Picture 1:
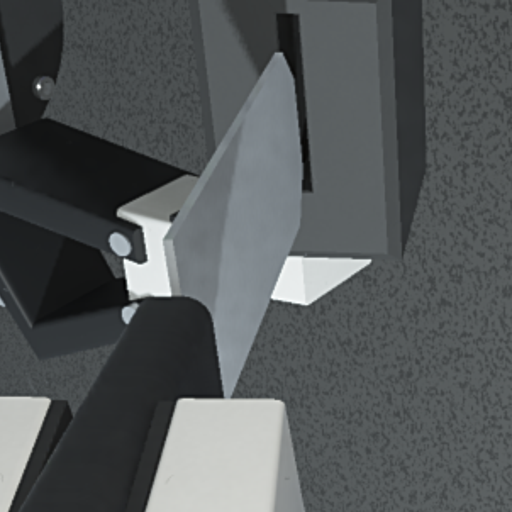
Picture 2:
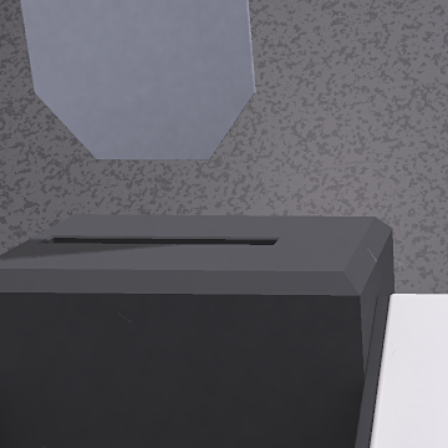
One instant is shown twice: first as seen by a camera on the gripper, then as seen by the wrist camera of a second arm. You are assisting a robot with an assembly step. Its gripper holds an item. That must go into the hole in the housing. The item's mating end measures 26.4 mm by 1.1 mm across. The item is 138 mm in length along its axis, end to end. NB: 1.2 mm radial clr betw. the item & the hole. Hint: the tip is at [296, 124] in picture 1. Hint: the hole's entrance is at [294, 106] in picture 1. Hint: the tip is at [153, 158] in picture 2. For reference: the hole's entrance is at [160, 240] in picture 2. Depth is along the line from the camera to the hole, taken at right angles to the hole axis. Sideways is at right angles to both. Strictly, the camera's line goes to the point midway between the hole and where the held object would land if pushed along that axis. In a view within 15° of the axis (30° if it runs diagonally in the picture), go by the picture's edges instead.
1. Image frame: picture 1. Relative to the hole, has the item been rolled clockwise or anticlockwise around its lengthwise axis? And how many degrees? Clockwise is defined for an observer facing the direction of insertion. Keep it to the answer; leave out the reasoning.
1 deg anticlockwise
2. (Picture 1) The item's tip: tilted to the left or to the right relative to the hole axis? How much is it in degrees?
1 deg left
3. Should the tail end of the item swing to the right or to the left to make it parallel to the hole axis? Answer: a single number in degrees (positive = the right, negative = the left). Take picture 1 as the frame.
-1
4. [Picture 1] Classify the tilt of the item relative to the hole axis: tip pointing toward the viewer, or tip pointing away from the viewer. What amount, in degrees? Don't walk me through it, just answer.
1 deg away
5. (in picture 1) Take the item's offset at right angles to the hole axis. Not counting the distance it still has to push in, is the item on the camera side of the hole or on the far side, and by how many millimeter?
On the camera side, 1.4 mm.
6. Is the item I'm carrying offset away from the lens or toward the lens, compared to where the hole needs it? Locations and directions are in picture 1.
It's offset toward the lens.
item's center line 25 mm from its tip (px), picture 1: [267, 184]
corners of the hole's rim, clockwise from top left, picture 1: [275, 13], [297, 14], [311, 191], [291, 191]
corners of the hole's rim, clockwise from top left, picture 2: [41, 242], [52, 235], [278, 237], [272, 244]
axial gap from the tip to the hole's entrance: 0.98 cm
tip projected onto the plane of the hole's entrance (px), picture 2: [162, 235]
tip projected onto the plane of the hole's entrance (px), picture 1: [307, 103]
